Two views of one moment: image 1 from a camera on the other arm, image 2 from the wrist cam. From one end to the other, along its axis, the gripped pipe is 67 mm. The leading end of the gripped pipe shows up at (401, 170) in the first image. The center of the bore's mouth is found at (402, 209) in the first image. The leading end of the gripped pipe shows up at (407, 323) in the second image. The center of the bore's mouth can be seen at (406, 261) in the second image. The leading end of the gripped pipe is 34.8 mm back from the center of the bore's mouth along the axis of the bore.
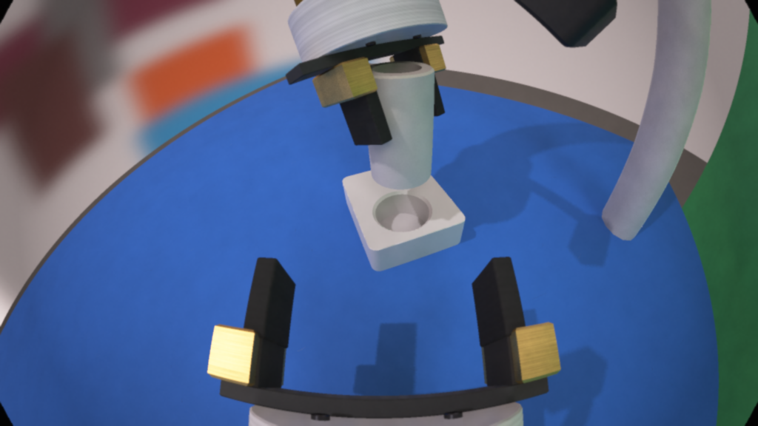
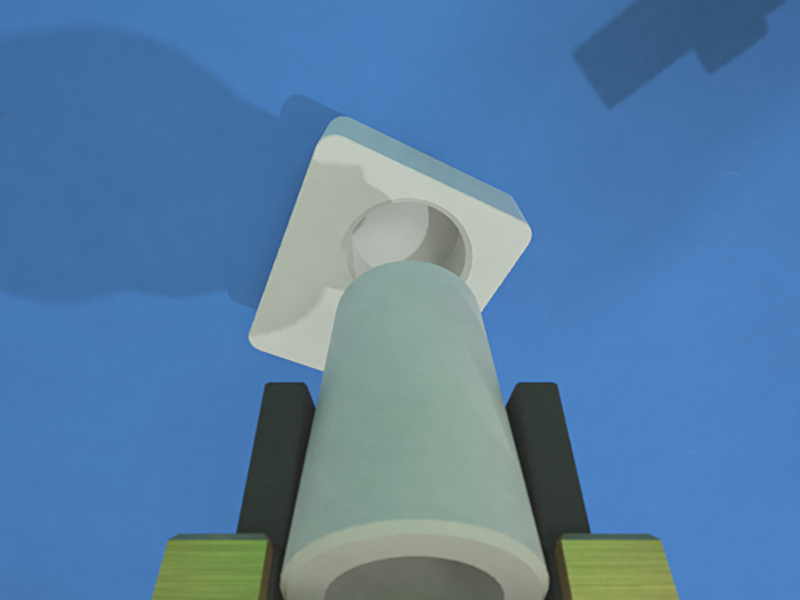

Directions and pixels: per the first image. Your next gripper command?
It's lined up and straight, so slide it straight in.

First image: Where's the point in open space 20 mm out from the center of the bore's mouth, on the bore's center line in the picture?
(401, 188)

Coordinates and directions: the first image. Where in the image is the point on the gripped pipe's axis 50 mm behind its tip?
(398, 97)

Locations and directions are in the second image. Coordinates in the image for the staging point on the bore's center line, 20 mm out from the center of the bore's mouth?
(406, 293)

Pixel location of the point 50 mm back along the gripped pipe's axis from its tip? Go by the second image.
(411, 493)

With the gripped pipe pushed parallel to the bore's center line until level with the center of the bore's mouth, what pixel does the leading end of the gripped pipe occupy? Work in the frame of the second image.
(406, 261)

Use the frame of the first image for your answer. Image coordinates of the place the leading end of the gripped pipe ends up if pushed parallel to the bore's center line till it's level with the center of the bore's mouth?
(402, 209)
